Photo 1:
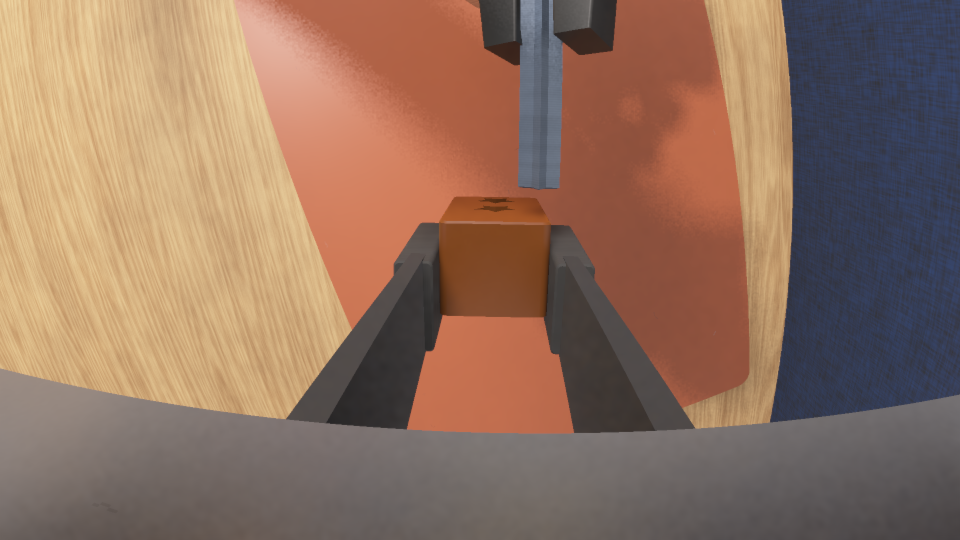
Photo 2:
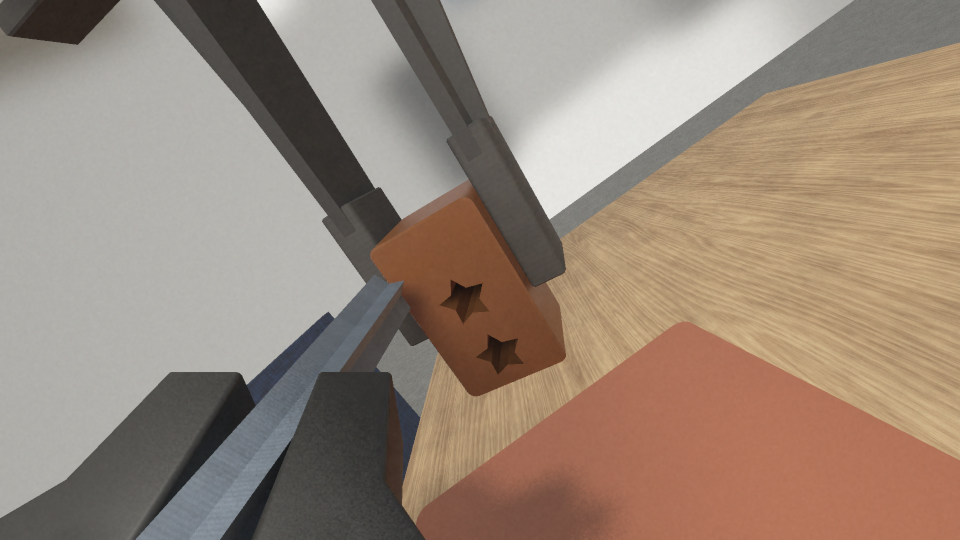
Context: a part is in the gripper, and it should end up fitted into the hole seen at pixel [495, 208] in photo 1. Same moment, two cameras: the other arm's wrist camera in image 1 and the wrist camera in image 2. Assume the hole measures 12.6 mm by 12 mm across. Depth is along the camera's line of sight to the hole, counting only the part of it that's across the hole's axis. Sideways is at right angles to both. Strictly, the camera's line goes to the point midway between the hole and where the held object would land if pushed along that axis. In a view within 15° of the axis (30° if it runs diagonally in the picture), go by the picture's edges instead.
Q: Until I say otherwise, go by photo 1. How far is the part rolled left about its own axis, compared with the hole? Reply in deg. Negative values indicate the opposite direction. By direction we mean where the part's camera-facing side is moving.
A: 4
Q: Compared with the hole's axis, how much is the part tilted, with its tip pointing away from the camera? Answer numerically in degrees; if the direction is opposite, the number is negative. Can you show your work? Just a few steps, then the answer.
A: If it were straight, the part would be seen about 84° from end-on
It's seen about 83° from end-on
Its rear end leans 84 - 83 = 1° towards the camera, so its tip points away from the camera
So: 1
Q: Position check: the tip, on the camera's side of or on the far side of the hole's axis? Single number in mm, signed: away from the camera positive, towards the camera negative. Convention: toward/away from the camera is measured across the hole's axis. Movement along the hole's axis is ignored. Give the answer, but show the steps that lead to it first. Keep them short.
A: Photo 1: tip at (538, 187), hole at (495, 208)
Photo 2: tip at (388, 295), hole at (464, 300)
Let g be the gap along the axis, d the offset away from photo 1's camera, and s the offset to the right in photo 1
s ≈ 12.0 mm
In photo 1 it looks 6.0 mm out along the axis: 0.99 g + 0.15 d - 0.01 s = 6.0
In photo 2 it looks -16.9 mm across the axis (right is positive): 0.71 d - 0.7 s = -16.9
Solving: g = 8.0 mm, d = -12.0 mm
So: -12.0
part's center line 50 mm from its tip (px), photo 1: (541, 3)
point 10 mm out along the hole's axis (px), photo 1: (496, 174)
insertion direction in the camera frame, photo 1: [-0.01, 0.96, 0.27]
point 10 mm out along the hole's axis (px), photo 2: (458, 321)
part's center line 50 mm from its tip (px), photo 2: (252, 479)
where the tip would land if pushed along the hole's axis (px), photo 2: (398, 280)
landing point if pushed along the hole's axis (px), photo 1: (537, 216)
